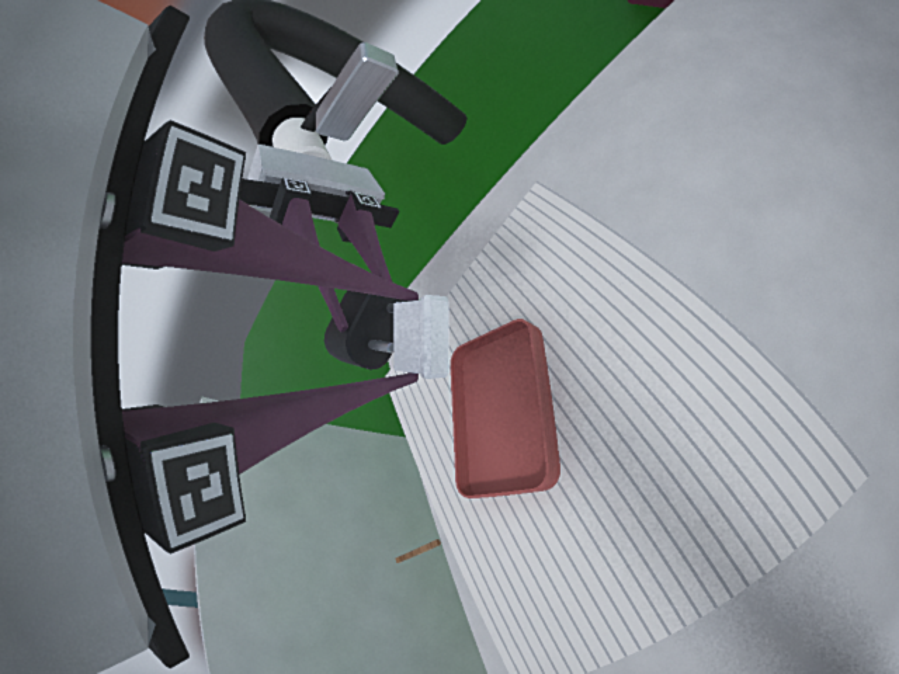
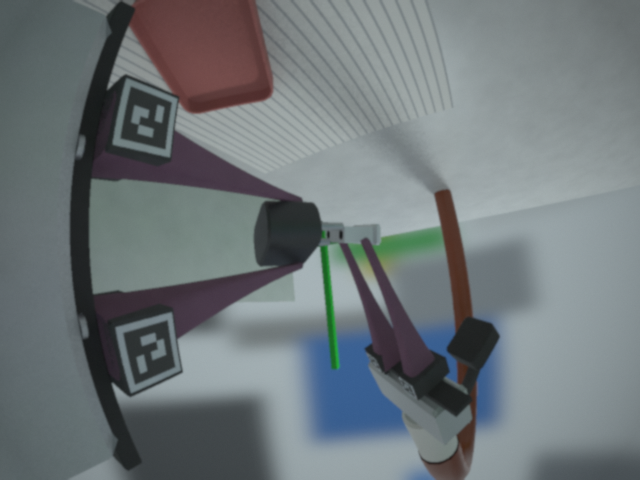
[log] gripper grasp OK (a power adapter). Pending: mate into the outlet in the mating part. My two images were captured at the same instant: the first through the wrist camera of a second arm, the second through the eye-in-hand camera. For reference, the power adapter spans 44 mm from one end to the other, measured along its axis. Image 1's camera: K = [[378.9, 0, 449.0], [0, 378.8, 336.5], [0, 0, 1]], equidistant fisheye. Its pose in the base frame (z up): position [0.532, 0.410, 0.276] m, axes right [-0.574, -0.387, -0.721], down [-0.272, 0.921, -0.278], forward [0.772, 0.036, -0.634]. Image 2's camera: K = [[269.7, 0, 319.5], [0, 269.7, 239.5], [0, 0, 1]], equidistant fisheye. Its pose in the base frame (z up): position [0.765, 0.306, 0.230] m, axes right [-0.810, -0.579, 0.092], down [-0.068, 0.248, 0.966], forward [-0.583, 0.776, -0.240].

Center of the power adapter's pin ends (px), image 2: (335, 234)
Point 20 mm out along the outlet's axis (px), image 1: (378, 336)

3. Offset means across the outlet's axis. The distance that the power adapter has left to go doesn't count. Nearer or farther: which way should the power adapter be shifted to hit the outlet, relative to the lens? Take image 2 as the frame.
Farther
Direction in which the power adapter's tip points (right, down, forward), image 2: [0.91, -0.02, 0.40]

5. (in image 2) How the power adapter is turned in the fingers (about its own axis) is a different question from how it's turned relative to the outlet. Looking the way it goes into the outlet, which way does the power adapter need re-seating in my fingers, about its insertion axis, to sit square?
Clockwise

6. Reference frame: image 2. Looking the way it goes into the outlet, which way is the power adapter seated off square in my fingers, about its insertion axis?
Counterclockwise
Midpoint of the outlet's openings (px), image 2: (334, 234)
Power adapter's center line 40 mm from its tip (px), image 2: (267, 235)
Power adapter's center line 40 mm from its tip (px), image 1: (357, 323)
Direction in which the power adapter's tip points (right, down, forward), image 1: [0.67, 0.07, -0.74]
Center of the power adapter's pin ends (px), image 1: (401, 327)

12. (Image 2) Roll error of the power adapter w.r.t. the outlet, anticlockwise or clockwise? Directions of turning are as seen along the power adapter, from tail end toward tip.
Anticlockwise
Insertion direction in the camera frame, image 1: [0.67, 0.00, -0.74]
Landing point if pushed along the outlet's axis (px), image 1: (402, 327)
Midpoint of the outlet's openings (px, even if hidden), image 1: (402, 336)
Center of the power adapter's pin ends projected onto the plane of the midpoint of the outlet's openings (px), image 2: (336, 234)

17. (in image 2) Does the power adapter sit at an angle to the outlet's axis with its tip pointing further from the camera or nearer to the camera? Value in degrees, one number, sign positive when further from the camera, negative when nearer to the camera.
4.1

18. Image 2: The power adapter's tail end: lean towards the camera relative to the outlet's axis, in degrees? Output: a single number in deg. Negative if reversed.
4.1

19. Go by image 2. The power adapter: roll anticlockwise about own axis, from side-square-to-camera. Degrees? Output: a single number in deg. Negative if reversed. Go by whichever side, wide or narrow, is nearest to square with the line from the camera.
27.7
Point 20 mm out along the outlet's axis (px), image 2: (301, 235)

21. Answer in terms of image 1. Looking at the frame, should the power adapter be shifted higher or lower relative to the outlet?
Lower

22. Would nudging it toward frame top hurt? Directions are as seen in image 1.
Yes
